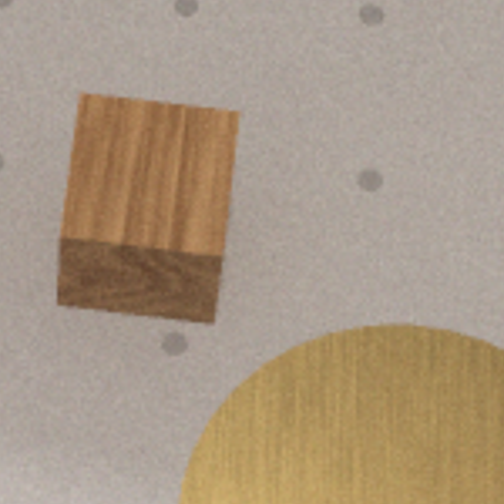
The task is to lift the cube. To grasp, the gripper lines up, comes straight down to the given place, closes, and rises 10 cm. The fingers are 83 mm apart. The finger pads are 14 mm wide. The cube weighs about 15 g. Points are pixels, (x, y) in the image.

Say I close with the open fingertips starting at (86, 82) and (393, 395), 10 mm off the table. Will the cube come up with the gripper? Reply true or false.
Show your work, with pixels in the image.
Way in: clear.
The fingers overlap it by 19 mm from their tips.
They only catch its edge, so the first finger pushes it aside.
Answer: false
